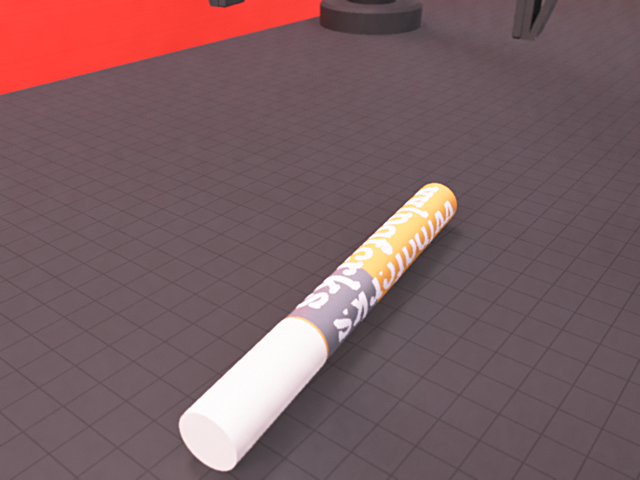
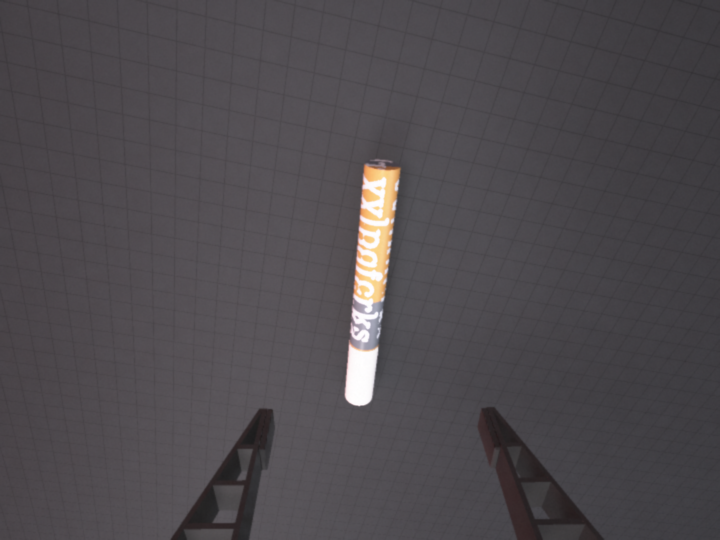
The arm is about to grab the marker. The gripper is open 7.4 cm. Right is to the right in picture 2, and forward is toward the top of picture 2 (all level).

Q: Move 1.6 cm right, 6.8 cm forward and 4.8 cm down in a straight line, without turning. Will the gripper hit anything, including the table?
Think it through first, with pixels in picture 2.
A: Path of the gripper's tip: (377, 417) to (415, 191)
Height above the table: 8.8 cm to 4.0 cm
Nothing is in the way.
Answer: No.
